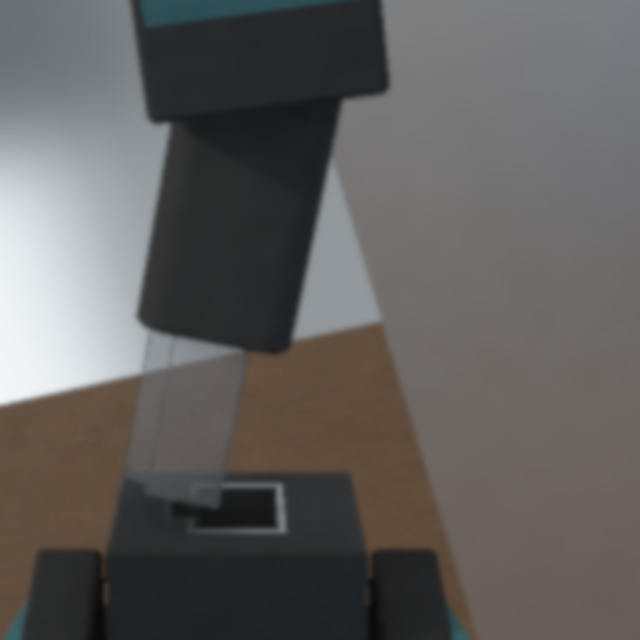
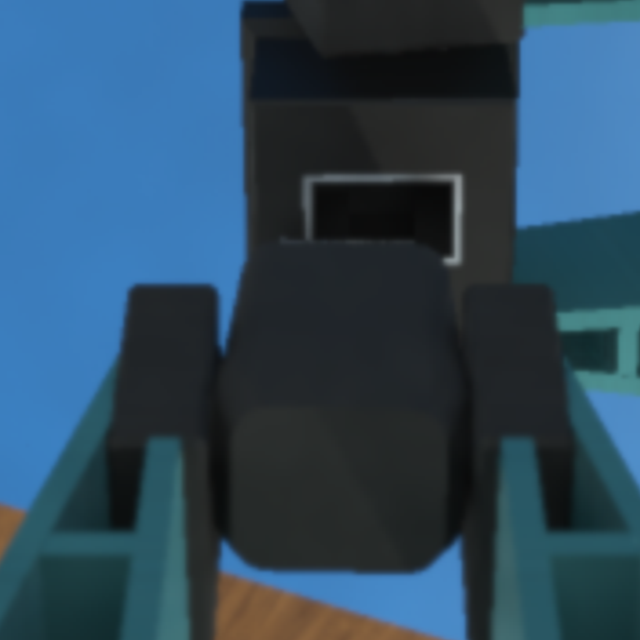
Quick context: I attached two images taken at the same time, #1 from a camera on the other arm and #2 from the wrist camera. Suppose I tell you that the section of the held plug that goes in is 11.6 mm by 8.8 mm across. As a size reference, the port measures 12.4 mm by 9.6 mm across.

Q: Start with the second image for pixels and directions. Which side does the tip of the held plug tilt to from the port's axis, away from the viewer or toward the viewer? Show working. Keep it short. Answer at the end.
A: If it were straight, the held plug would be seen about 25° from end-on
It's seen about 14° from end-on
Its rear end leans 25 - 14 = 11° toward the viewer, so its tip points away from the viewer
Answer: away
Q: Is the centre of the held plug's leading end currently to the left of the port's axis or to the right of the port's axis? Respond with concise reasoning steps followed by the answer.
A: Tip at [346, 276], port at [382, 220]
Gap along the axis ≈ 1.2 mm
Pushed straight in, it lands at [346, 270]
Its miss has a component of 36.7 px to the left
Scale that way ≈ 11.54 px/mm
Offset = 36.7 / 11.54 = 3.2 mm
Answer: left
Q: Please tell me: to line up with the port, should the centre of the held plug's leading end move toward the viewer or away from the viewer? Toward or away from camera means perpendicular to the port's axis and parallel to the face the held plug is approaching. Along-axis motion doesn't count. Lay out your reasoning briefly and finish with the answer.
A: The second image: tip at [346, 276], port at [382, 220]
The first image: tip at [183, 483], port at [236, 507]
Let g be the gap along the axis, d the offset away from the second image's camera, and s the offset to the right in the second image
s ≈ -3.2 mm
In the second image it looks 4.8 mm out along the axis: 0.41 g + 0.91 d + 0.02 s = 4.8
In the first image it looks 2.2 mm out along the axis: 0.95 g - 0.32 s = 2.2
Solving: g = 1.2 mm, d = 4.8 mm
Answer: toward
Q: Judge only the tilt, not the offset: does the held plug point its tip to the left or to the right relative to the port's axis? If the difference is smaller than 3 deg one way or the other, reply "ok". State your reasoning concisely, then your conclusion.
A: Tip at [346, 276]
50 mm back along its center line: [339, 465]
If it were straight, that would be at [344, 598]
The difference has a component of 3.0 px to the left
At about 15.16 px/mm, that's 3.0 / 15.16 = 0.2 mm
Its rear end leans asin(0.2 / 50) = 0° that way
Answer: ok
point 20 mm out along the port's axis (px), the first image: [236, 287]
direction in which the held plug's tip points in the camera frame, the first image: [-0.19, 0.93, 0.31]
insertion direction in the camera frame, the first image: [0.00, 0.95, 0.32]
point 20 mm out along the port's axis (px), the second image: [385, 323]
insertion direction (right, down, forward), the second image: [0.00, -0.41, 0.91]
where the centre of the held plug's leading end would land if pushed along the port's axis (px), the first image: [184, 496]
